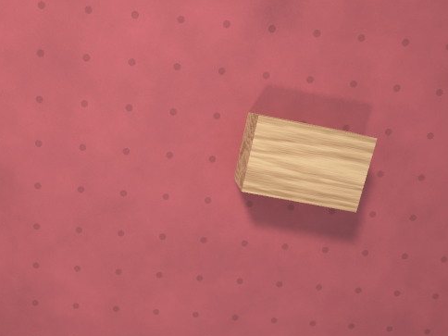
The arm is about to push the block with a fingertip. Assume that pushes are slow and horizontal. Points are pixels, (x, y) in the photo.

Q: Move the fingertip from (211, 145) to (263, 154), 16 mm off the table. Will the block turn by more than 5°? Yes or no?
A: No

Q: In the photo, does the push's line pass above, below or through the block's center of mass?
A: Through it
